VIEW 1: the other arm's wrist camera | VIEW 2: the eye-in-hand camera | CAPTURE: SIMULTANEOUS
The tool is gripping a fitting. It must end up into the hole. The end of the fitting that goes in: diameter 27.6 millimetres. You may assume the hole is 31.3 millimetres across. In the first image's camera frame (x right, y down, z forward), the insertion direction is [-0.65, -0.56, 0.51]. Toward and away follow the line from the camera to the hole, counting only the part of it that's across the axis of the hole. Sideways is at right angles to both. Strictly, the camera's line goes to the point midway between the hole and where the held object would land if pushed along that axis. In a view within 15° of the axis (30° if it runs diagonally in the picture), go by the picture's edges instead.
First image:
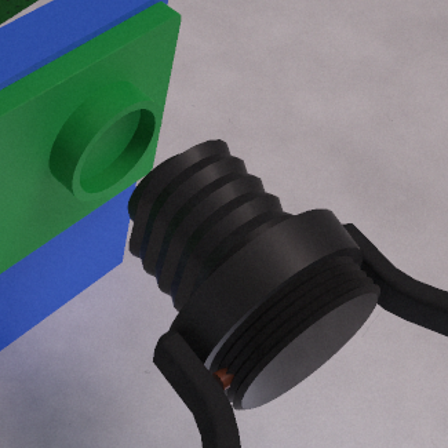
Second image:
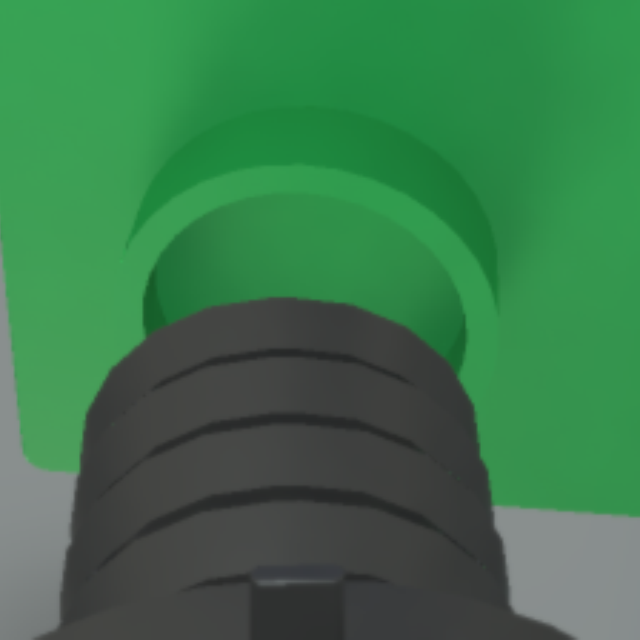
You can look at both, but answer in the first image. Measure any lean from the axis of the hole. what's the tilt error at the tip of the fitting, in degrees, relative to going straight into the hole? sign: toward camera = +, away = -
-2.5°

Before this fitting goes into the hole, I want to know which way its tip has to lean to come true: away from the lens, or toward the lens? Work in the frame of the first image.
Toward the lens

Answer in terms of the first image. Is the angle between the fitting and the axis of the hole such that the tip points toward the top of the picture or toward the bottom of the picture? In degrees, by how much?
up, 8.1°

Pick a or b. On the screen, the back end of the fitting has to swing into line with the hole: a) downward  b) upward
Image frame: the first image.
b

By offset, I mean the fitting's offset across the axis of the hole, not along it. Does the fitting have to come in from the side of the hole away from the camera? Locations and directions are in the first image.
No

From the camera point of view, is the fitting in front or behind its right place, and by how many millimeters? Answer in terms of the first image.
In front, 2 mm

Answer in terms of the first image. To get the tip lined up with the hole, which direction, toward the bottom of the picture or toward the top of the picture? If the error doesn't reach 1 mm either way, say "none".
down

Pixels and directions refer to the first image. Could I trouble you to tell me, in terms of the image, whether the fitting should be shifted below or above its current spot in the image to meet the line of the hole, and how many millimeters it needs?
Below, 1 mm

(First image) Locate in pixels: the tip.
(164, 185)

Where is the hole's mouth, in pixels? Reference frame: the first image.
(118, 151)

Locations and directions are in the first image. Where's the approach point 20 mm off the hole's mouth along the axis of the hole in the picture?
(166, 192)

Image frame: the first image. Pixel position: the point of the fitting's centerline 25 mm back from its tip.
(219, 248)

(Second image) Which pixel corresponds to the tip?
(279, 492)

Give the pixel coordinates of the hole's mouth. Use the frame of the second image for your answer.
(302, 329)

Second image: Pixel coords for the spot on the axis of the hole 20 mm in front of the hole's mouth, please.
(278, 483)

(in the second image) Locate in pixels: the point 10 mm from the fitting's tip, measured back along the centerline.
(282, 582)

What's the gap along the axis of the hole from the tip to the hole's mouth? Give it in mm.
19 mm

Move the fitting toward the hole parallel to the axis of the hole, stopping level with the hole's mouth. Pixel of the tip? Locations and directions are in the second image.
(302, 347)

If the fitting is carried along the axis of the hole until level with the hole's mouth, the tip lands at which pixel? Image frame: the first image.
(119, 147)
